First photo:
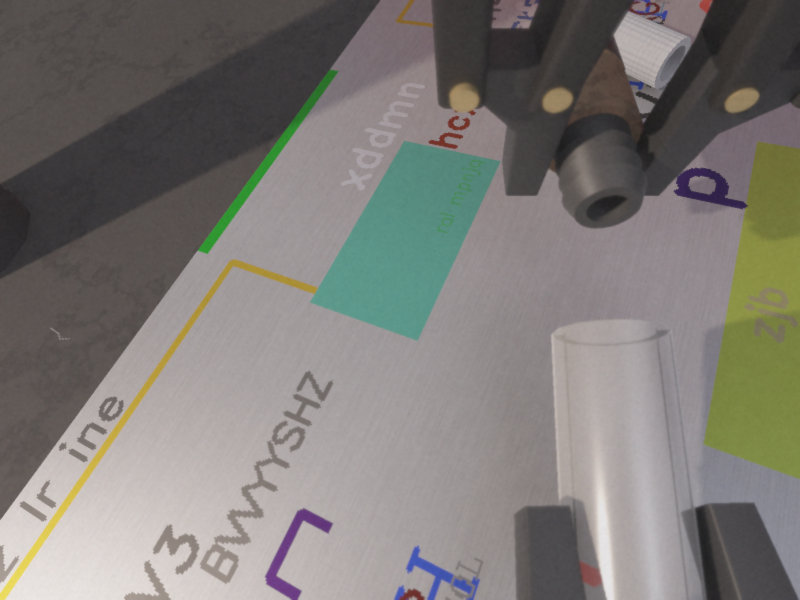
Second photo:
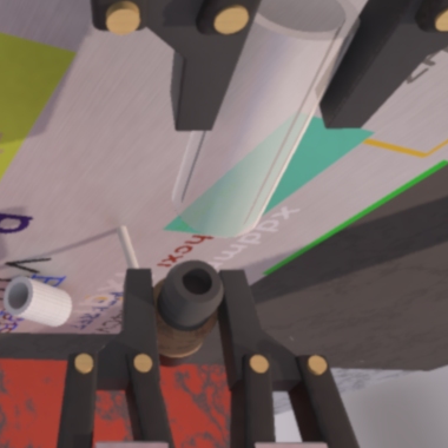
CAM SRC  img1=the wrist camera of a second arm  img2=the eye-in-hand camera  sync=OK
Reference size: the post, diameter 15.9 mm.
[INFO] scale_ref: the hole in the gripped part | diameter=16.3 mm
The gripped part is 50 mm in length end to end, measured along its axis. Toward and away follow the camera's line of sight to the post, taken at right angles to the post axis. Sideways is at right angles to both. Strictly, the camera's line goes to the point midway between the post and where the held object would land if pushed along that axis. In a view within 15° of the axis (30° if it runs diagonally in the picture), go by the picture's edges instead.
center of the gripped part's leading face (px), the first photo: [608, 333]
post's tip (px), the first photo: [607, 208]
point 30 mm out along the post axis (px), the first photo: [646, 352]
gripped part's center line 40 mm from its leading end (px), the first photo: [629, 570]
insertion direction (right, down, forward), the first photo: [0.00, -0.87, 0.48]
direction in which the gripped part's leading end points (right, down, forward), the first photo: [0.05, -0.95, 0.32]
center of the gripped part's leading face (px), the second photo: [215, 204]
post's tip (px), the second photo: [197, 280]
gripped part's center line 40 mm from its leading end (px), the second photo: [276, 56]
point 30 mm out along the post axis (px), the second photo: [227, 224]
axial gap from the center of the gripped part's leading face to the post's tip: 21.9 mm
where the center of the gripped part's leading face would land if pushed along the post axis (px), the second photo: [195, 246]
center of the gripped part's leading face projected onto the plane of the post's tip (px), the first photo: [587, 239]

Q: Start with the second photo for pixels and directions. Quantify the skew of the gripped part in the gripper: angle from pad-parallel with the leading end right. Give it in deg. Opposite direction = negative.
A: -4

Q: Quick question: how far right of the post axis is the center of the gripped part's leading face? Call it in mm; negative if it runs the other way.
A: -4.4

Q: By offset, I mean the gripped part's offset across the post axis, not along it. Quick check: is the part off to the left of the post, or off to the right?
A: It's off to the left.

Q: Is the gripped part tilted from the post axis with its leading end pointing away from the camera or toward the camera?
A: toward

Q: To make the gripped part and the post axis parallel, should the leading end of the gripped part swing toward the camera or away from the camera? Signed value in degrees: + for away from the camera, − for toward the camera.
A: 11

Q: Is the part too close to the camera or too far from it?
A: Too far
